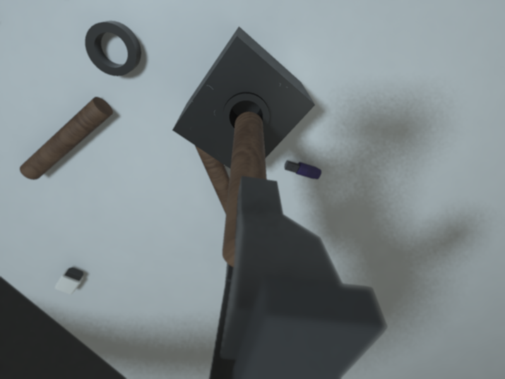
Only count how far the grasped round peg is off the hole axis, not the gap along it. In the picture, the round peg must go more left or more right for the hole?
More left
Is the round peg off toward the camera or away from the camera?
away from the camera
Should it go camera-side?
Yes.
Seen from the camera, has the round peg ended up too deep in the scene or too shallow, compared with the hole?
Too deep
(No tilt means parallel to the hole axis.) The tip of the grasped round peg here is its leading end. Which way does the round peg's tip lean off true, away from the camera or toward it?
Toward
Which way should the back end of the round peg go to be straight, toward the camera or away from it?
Toward the camera, by 3°.
